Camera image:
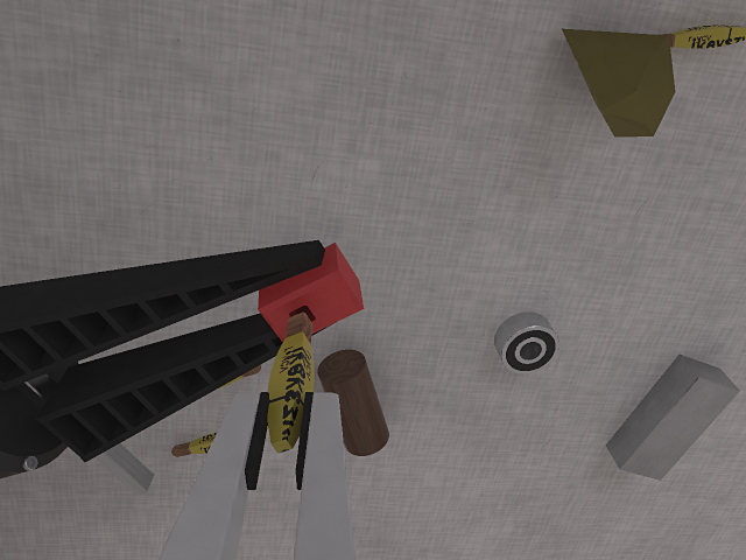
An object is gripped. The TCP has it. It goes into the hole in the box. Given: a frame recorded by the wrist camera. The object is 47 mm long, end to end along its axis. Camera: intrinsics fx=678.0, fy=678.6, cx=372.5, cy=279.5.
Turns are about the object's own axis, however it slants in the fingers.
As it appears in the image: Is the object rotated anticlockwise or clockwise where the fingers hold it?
anticlockwise

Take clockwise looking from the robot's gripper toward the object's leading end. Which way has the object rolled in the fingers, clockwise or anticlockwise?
anticlockwise

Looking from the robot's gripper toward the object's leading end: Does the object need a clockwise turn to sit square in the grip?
yes
